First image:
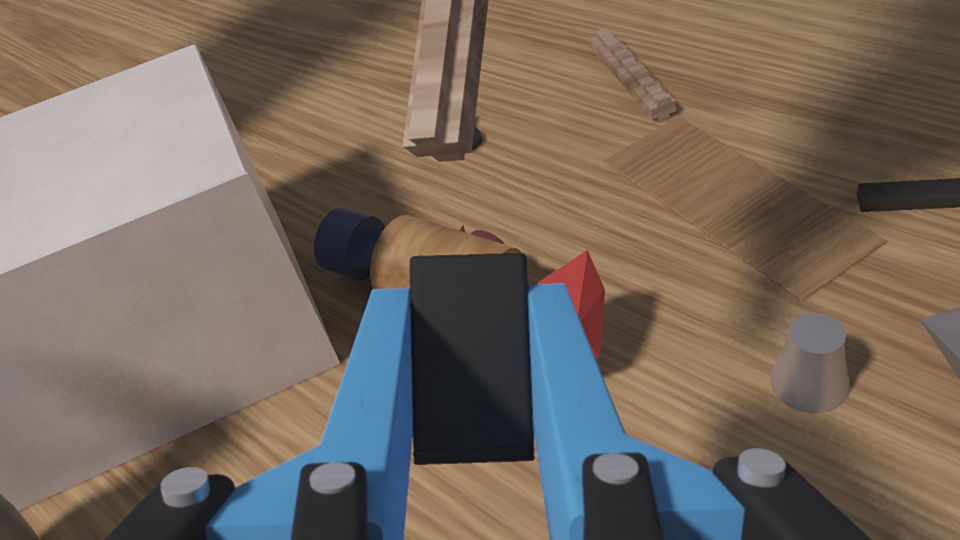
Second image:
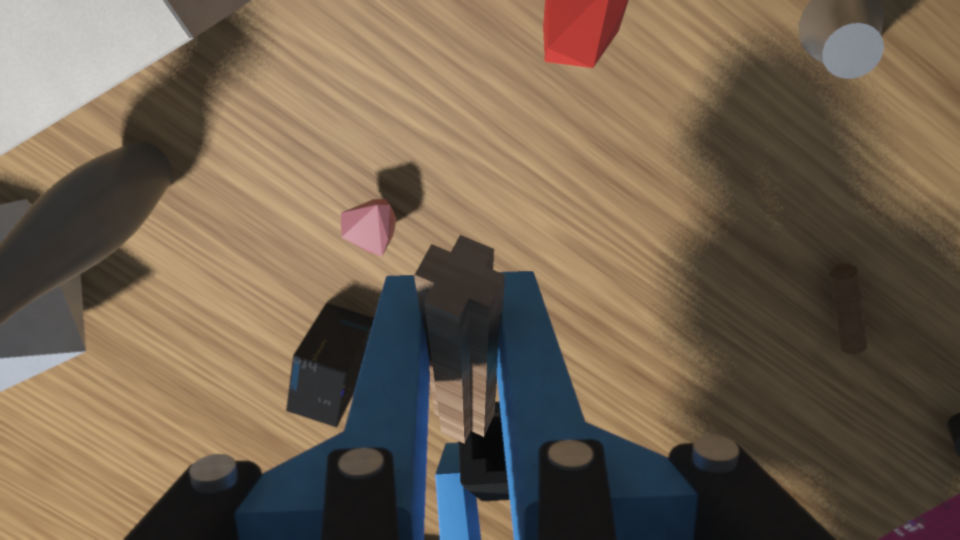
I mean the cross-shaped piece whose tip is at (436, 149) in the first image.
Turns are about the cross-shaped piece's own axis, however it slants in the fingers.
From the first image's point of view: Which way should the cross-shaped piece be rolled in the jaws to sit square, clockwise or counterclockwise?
clockwise

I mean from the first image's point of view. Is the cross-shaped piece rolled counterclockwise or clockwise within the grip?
counterclockwise

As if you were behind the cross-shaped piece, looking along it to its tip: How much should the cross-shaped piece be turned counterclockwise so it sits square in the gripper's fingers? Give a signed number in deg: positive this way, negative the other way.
27

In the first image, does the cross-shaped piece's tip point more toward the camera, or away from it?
toward
